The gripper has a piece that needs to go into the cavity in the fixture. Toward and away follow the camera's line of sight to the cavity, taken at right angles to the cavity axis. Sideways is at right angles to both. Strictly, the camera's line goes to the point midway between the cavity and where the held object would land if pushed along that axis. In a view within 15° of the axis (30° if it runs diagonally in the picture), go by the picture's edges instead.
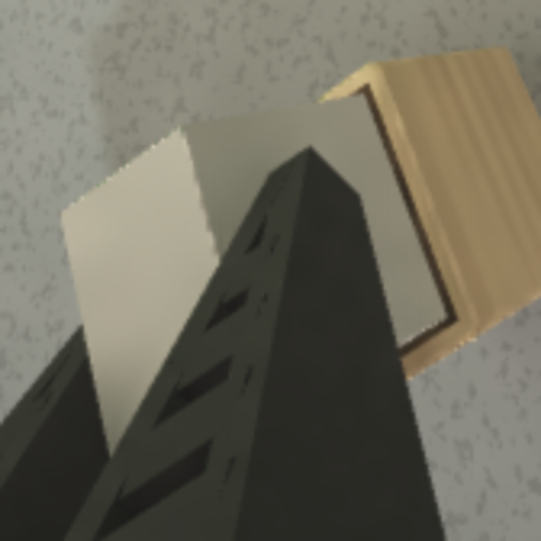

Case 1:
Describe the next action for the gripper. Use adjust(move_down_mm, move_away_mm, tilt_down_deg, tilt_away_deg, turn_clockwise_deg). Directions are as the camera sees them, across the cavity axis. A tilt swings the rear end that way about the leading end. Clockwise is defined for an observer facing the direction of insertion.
adjust(0.0, 0.0, 0, 0, 0)
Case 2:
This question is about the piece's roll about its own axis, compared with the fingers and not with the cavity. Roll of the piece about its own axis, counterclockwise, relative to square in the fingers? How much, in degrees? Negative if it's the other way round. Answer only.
0
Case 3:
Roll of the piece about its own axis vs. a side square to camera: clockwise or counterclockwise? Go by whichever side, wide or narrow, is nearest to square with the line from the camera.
Counterclockwise
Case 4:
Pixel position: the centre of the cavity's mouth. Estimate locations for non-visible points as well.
(351, 235)
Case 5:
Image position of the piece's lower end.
(350, 235)
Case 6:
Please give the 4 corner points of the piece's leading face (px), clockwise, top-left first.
(264, 164), (364, 93), (447, 315), (334, 390)
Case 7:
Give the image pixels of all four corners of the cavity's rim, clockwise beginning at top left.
(257, 160), (368, 81), (459, 320), (332, 403)
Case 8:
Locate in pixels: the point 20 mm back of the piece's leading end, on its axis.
(194, 292)
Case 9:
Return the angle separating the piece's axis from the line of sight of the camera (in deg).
36°
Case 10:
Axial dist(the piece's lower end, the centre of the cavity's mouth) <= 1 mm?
Yes
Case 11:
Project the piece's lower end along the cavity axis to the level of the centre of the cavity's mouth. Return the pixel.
(351, 235)
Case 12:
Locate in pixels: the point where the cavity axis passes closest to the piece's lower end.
(350, 235)
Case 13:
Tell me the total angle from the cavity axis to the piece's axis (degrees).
0°
